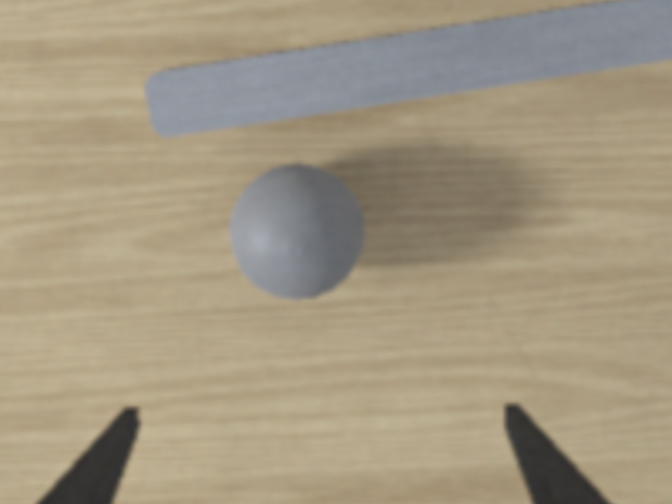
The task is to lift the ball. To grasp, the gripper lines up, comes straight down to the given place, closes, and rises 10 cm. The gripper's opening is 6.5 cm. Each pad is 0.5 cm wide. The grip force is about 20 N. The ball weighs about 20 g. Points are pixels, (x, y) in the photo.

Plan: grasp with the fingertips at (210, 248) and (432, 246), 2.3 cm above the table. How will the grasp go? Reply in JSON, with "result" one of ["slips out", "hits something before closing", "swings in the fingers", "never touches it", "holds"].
{"result": "holds"}
